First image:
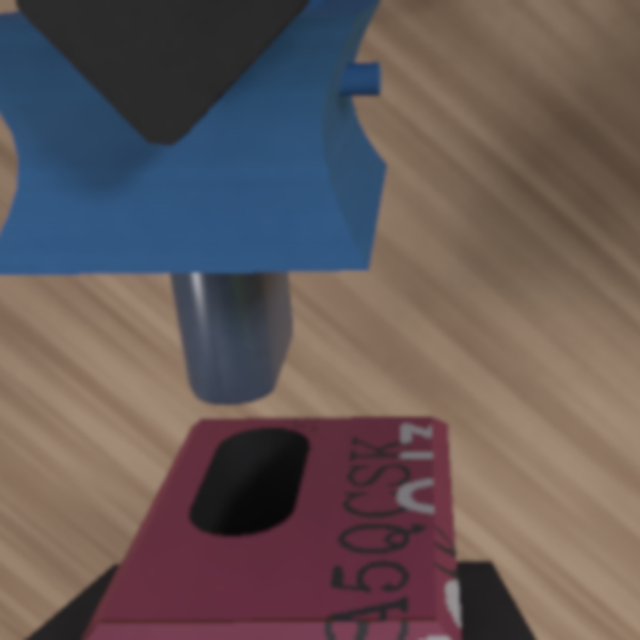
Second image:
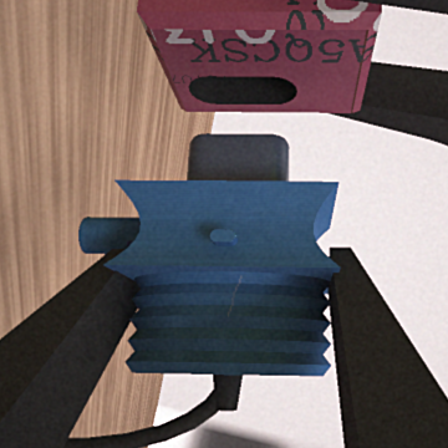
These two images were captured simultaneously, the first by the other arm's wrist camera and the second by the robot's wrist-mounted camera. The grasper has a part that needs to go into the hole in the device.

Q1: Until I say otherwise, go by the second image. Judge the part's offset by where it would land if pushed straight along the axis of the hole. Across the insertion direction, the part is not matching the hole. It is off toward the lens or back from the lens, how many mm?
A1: Toward the lens, 0.8 mm.
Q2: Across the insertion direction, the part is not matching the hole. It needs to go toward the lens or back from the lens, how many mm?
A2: Back from the lens, 0.8 mm.
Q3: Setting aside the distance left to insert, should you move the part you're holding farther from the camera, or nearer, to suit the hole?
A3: Farther
